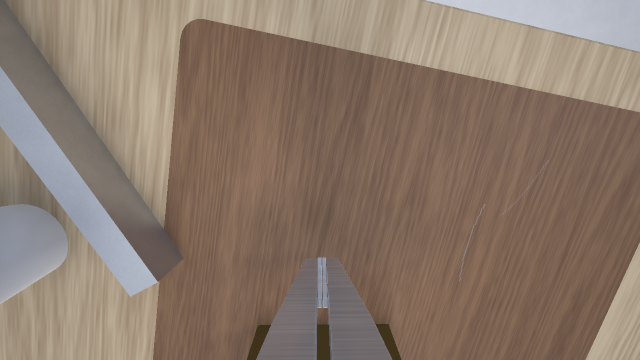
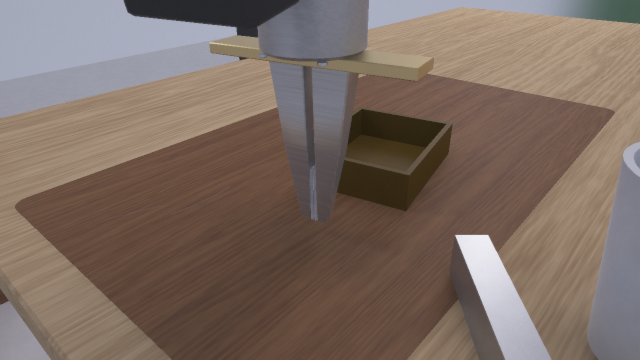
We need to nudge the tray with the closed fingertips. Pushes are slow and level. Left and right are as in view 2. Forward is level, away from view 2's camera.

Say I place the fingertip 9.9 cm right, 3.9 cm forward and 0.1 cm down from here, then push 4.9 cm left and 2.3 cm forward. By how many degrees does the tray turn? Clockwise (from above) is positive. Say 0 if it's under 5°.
22
